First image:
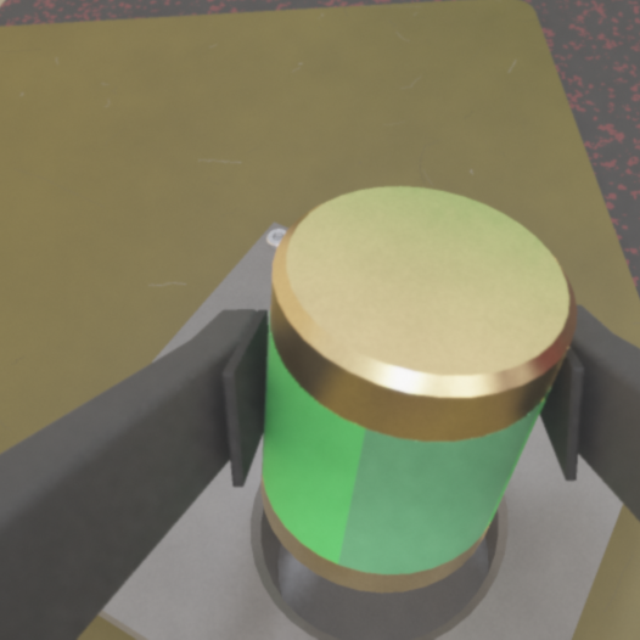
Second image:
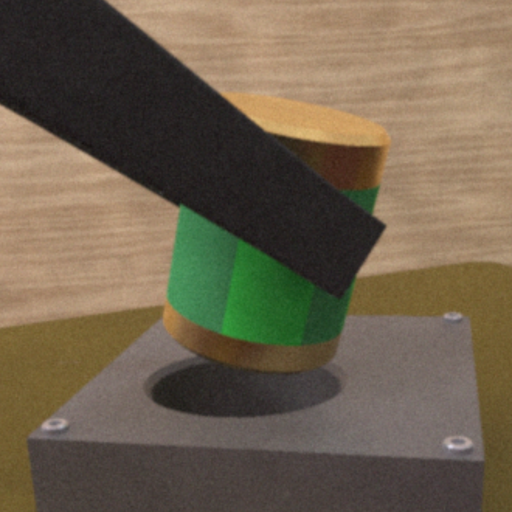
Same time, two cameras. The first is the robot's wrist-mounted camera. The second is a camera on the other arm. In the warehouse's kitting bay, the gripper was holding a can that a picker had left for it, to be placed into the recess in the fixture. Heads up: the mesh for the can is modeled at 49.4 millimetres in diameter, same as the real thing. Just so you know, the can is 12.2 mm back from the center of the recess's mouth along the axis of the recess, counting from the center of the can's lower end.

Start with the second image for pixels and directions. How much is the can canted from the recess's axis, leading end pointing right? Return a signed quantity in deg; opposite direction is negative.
-13

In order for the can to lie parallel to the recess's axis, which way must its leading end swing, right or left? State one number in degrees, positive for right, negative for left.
13

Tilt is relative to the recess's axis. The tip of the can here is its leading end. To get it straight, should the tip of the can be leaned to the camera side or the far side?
Lean it 6° to the camera side.

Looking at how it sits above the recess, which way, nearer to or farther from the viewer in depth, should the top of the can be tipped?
Away from the viewer

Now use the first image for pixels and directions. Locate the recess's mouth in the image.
[379, 514]

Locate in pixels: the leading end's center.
[378, 486]

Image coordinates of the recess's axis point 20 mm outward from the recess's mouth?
[376, 478]

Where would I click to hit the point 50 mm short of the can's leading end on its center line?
[418, 320]

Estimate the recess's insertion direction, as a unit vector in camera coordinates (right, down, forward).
[-0.01, 0.59, 0.81]

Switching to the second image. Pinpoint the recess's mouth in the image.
[245, 380]

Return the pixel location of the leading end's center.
[248, 338]

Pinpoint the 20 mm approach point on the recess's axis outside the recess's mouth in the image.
[242, 311]

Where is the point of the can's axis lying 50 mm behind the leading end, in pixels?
[285, 159]

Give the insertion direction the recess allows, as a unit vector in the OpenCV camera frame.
[0.05, 0.94, 0.35]

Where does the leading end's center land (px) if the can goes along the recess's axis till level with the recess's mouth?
[250, 379]

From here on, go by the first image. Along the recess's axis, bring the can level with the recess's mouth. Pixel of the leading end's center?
[379, 507]
